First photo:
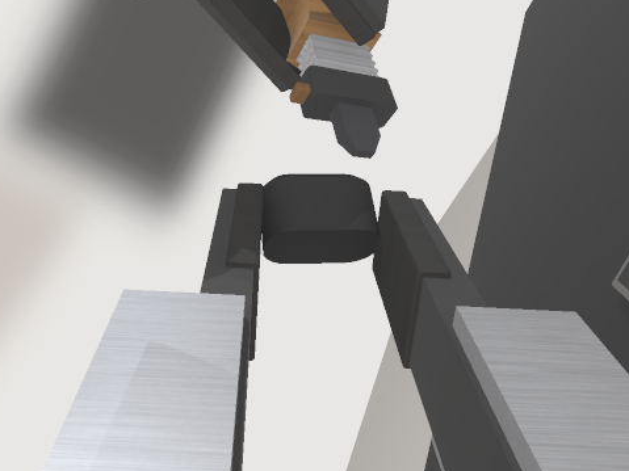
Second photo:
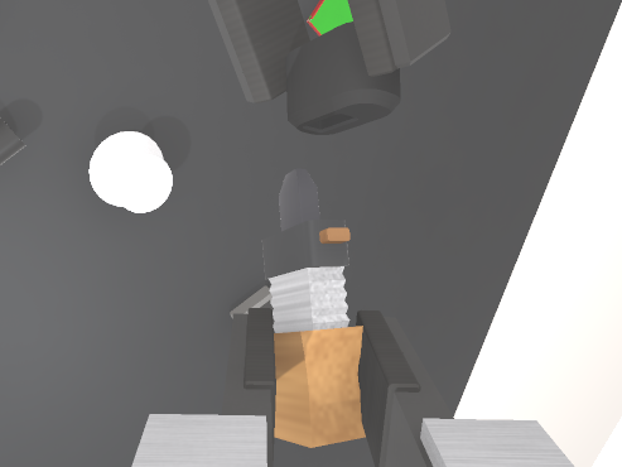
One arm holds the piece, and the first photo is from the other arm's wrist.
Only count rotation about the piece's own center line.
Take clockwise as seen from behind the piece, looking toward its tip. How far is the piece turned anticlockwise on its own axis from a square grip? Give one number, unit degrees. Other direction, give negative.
-24.6
